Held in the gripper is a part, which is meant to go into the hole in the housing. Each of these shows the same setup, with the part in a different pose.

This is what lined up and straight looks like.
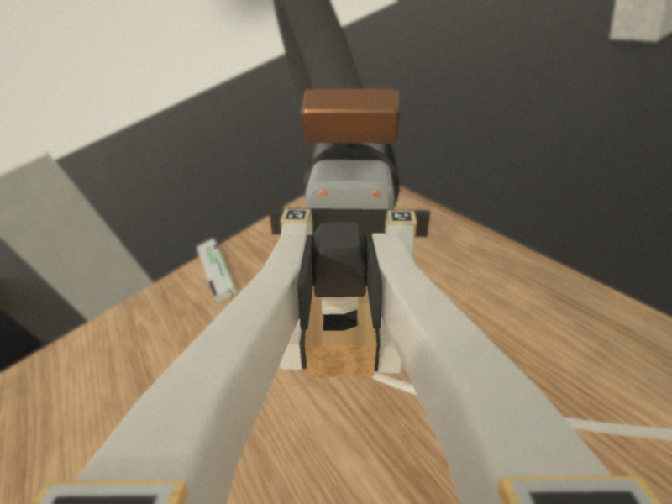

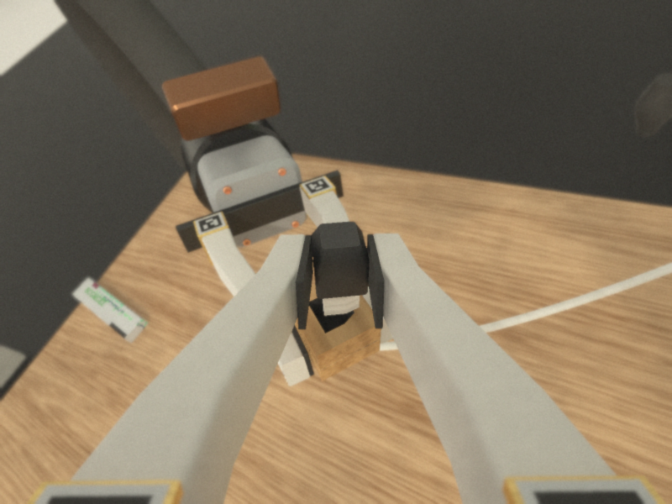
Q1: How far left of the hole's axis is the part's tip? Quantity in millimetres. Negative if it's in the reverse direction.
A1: -3
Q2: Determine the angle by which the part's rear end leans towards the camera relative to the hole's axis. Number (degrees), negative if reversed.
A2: -6.8
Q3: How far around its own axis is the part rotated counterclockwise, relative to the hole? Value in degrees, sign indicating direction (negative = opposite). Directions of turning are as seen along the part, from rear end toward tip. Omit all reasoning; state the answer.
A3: -21.6
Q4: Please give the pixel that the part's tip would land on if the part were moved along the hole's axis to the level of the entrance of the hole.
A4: (340, 303)
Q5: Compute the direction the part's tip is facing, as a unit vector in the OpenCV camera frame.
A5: [0.01, 0.72, 0.69]

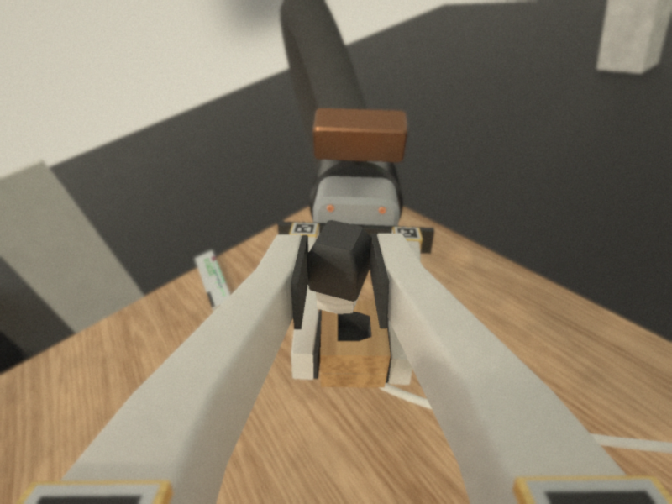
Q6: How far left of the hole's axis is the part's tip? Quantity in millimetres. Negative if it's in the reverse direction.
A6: 6
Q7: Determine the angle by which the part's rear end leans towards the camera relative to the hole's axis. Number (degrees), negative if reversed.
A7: 2.4
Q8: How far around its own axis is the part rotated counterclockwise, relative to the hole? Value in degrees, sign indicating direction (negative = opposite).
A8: -19.8
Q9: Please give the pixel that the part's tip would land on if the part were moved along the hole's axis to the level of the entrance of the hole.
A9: (339, 326)
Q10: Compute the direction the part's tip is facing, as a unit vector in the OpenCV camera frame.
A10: [0.01, 0.72, 0.69]

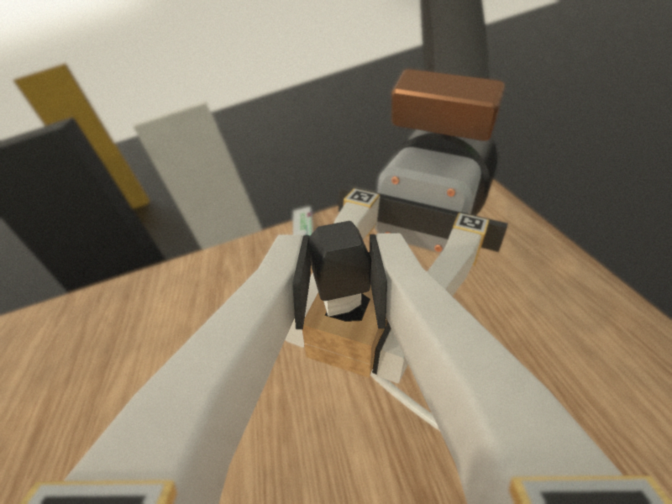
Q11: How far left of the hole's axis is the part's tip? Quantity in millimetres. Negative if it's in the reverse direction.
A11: 3
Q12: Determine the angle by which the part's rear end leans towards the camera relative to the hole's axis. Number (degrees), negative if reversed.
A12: 0.0
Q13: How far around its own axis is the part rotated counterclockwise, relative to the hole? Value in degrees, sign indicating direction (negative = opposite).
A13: 35.0
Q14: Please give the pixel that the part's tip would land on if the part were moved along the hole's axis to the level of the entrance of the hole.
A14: (340, 299)
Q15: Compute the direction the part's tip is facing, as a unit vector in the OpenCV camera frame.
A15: [0.02, 0.70, 0.71]

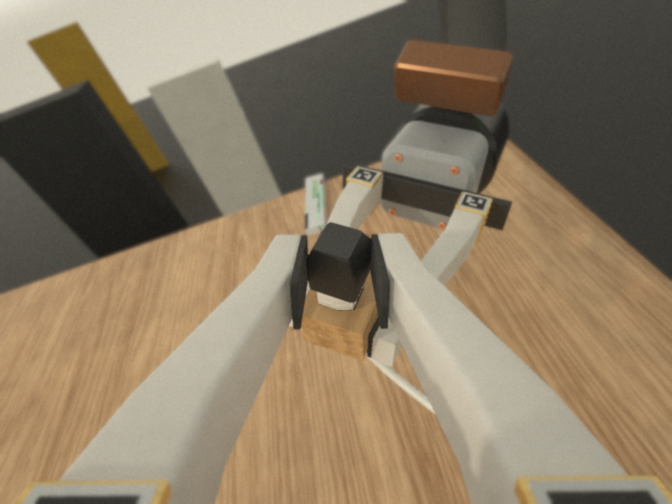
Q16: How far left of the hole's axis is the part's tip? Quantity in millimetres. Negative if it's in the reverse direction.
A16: 0
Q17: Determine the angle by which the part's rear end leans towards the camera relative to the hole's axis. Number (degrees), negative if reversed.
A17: 0.8
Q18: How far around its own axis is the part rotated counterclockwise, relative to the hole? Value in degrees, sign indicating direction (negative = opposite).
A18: -0.6
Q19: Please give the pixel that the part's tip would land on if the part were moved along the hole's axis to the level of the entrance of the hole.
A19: (342, 296)
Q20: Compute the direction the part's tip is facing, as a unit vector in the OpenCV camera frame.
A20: [0.05, 0.61, 0.79]
